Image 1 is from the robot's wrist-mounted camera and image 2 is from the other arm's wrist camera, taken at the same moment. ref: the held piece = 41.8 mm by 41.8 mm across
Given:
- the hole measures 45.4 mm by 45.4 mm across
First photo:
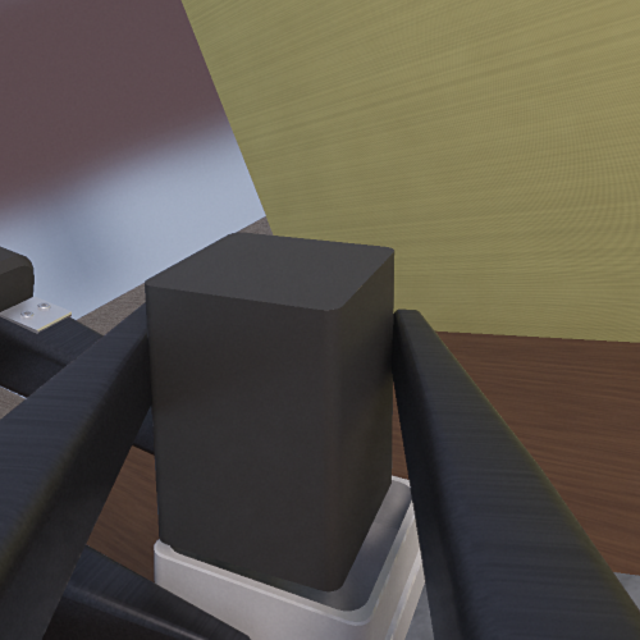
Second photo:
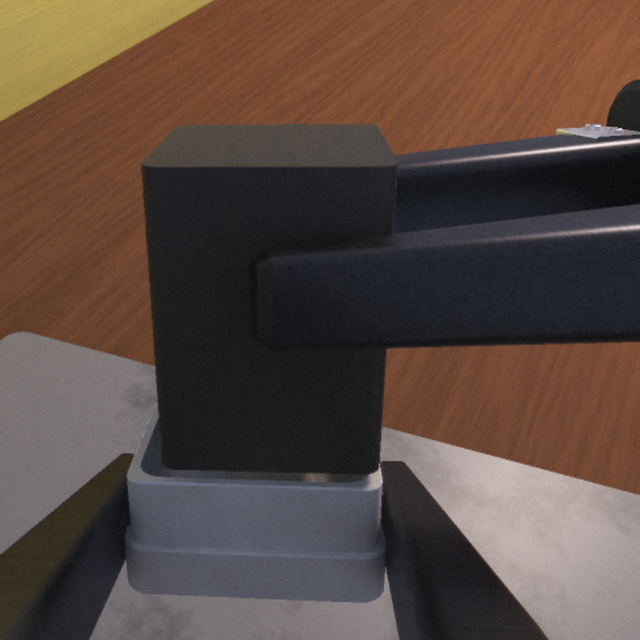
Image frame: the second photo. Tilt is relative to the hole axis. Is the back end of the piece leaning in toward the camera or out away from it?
toward
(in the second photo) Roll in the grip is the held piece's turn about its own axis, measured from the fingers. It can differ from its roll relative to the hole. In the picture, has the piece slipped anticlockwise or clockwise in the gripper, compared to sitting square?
clockwise
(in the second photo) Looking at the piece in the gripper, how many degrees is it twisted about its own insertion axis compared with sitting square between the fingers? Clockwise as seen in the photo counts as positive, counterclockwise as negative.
19°
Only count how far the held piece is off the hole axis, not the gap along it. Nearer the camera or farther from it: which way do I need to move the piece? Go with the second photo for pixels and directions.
Farther from it.
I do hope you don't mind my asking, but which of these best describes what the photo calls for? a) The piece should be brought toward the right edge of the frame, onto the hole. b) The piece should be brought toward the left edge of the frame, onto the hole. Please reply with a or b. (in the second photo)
b
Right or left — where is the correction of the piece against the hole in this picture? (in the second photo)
Left
